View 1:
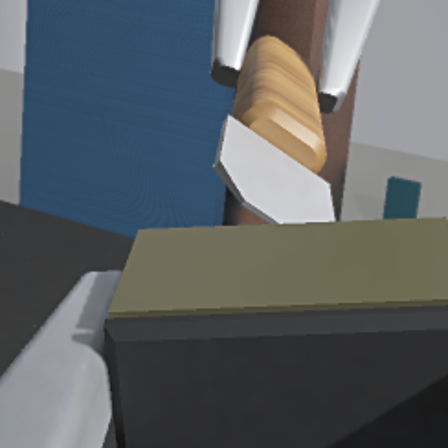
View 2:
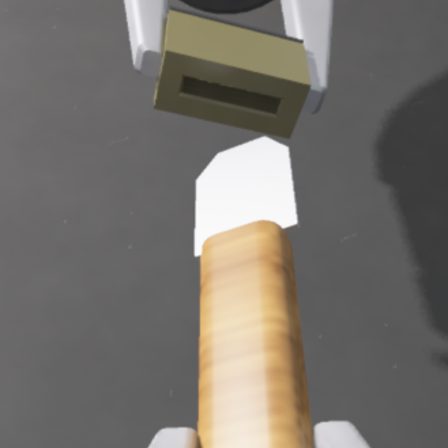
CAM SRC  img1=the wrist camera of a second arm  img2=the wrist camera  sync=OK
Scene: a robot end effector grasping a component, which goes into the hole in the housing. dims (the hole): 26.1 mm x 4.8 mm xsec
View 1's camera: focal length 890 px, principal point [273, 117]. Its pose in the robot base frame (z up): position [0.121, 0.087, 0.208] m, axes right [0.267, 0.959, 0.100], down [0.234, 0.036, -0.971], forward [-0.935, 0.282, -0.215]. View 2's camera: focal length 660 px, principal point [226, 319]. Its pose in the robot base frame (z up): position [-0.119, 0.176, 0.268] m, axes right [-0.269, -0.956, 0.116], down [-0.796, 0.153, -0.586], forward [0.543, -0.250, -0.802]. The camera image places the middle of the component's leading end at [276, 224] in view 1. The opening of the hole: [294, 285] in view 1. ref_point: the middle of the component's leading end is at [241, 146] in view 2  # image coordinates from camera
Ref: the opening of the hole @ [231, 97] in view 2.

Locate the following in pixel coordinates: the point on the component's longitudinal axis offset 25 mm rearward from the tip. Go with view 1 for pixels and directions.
[276, 168]
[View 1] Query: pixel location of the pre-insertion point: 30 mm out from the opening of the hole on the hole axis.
[291, 198]
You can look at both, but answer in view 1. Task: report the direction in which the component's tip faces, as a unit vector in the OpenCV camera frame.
[0.00, 0.28, -0.96]
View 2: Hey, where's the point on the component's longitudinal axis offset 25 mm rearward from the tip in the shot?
[245, 215]
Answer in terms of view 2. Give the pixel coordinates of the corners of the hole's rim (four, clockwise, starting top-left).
[184, 77], [281, 100], [275, 115], [180, 93]
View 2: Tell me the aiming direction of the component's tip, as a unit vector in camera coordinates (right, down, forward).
[-0.01, -0.77, 0.64]
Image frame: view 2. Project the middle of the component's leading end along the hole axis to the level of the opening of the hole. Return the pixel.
[239, 100]
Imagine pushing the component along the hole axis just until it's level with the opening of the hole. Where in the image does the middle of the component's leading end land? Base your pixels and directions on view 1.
[276, 287]
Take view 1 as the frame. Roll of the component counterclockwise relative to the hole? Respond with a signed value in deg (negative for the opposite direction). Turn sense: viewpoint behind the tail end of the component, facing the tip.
38
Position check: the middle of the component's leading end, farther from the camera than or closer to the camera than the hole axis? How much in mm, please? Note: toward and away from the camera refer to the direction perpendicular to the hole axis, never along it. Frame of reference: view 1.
0.3 mm farther
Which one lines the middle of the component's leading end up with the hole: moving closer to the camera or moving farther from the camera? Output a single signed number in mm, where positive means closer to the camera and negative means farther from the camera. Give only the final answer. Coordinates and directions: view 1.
0.3
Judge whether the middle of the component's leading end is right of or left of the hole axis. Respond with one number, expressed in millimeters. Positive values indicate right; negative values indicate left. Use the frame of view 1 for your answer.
-2.3
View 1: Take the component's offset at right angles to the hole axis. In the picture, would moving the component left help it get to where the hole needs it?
No
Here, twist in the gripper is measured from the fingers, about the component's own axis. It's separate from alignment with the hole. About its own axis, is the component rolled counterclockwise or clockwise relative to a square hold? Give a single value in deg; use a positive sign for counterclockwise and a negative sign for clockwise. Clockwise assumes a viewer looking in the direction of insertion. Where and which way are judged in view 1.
20
